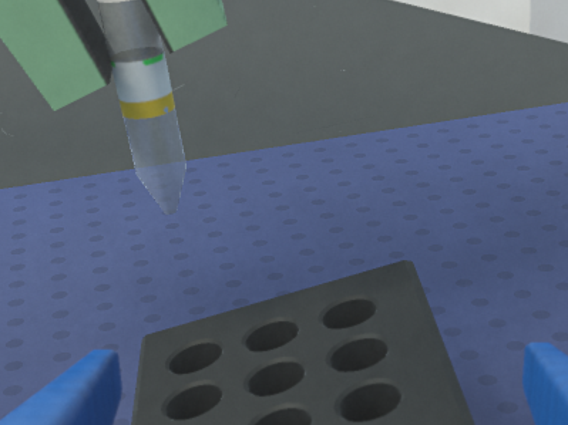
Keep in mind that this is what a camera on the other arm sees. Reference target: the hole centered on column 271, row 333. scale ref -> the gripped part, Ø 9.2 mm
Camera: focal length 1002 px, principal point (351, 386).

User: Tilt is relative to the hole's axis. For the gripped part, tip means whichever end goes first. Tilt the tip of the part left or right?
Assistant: Right

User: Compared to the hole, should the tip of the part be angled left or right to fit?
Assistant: Right.
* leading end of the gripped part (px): (170, 211)
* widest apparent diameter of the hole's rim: 56 px
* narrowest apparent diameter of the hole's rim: 27 px
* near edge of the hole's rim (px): (276, 346)
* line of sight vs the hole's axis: 61 degrees
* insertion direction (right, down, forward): [0.25, 0.80, 0.54]

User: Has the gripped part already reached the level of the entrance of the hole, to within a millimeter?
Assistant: no
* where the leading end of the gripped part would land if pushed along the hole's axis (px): (224, 347)
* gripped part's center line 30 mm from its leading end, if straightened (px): (108, 54)
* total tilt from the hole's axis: 9 degrees
